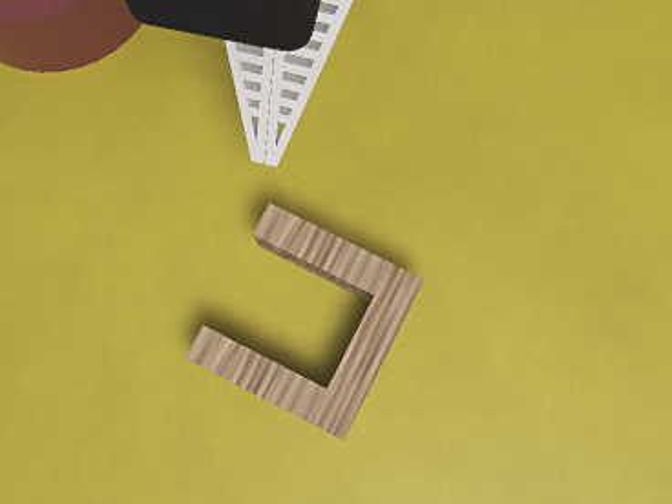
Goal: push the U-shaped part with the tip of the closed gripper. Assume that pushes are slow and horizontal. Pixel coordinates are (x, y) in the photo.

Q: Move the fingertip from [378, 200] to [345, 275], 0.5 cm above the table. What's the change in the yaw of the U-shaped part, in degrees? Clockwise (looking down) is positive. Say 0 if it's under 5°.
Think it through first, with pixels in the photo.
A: In the photo, it goes mostly down.
The center of mass is at [320, 329].
The push's line passes through the center of mass.
Pushing down, through the center of mass, slides it with almost no turn.
Answer: 0
